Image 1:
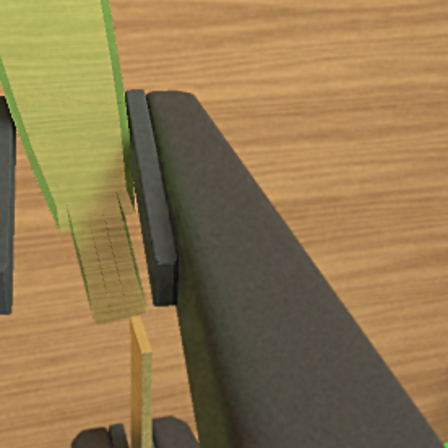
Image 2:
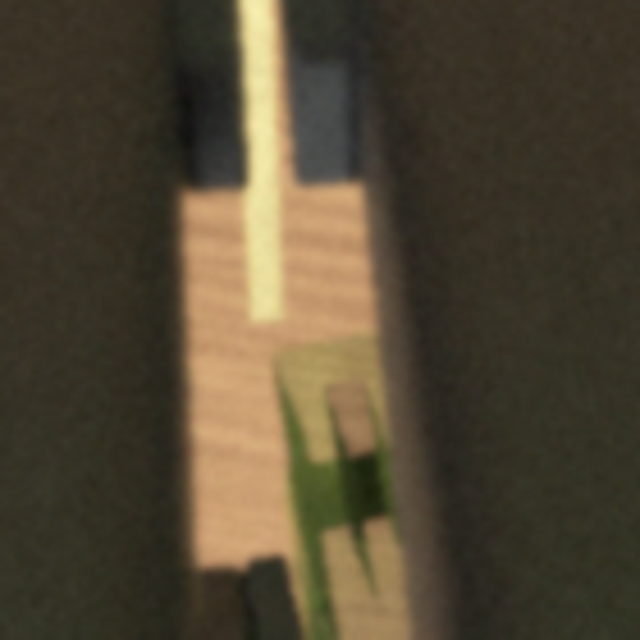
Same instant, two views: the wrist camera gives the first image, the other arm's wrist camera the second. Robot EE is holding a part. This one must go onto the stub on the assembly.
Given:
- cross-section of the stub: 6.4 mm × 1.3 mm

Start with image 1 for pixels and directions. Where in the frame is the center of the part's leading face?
(116, 299)
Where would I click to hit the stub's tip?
(140, 334)
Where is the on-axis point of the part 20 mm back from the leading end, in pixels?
(76, 135)
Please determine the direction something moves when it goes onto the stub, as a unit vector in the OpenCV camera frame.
[0.03, 0.88, 0.47]
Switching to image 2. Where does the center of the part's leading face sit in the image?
(356, 457)
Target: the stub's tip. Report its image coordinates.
(263, 261)
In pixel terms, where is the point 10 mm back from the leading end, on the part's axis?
(386, 534)
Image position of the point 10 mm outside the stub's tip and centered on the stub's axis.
(270, 419)
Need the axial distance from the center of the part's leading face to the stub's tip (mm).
8.9
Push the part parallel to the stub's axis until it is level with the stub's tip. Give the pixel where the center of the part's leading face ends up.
(354, 314)
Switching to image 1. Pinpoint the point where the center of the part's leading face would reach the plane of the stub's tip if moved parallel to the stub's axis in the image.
(117, 356)
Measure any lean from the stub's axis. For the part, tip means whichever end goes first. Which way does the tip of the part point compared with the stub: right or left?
Right
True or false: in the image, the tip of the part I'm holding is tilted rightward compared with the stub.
True
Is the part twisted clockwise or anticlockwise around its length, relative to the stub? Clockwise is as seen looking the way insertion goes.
clockwise
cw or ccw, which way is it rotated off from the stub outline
cw
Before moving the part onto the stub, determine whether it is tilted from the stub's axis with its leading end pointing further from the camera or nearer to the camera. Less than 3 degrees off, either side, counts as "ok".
nearer
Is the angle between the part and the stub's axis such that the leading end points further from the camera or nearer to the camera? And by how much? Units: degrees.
16 degrees nearer
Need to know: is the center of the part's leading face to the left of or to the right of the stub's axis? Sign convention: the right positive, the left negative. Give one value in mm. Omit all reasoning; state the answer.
-2.9
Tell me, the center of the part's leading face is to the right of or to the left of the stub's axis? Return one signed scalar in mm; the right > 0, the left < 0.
-2.9
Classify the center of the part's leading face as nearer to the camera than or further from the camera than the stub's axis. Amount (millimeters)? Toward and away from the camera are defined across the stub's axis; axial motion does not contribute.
3.8 mm nearer
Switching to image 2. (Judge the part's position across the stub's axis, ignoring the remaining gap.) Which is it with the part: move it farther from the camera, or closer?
Move it farther from the camera, 2.9 mm.
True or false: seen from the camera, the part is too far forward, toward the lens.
True
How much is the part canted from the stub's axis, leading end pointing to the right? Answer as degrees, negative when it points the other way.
-8
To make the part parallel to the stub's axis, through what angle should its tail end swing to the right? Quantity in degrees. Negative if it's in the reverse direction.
-8
